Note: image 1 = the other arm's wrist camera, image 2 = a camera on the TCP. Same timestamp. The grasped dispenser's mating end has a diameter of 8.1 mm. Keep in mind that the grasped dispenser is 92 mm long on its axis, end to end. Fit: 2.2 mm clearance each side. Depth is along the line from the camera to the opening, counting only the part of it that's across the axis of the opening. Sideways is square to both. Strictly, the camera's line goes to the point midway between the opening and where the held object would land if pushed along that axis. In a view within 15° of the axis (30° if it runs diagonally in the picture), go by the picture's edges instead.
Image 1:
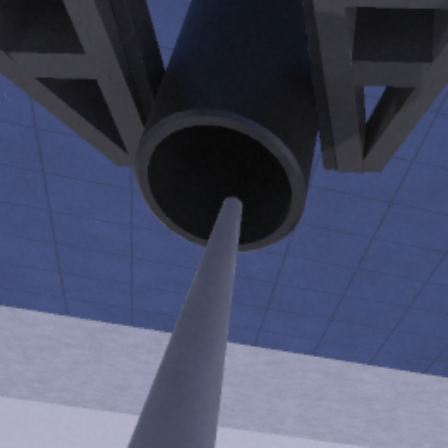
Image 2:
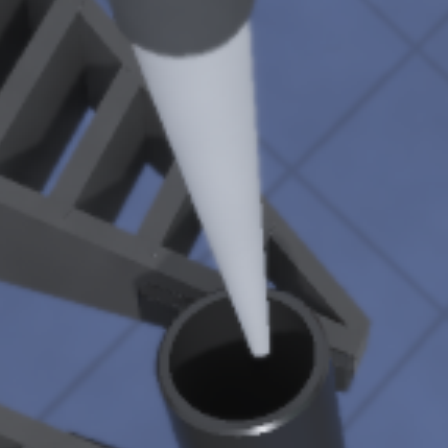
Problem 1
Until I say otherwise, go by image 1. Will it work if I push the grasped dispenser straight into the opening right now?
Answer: Yes. It's lined up and straight, so slide it straight in.
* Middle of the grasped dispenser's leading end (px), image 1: (233,204)
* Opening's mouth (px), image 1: (220,188)
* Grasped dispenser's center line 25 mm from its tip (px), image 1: (181,414)
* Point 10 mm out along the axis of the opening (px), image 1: (200,262)
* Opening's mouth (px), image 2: (242,356)
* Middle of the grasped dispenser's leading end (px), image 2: (260,348)
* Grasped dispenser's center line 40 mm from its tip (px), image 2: (194,49)
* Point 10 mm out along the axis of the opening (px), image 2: (227,294)
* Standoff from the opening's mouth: 0.5 mm
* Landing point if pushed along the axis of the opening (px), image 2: (261,351)
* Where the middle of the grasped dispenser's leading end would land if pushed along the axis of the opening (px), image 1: (234,200)
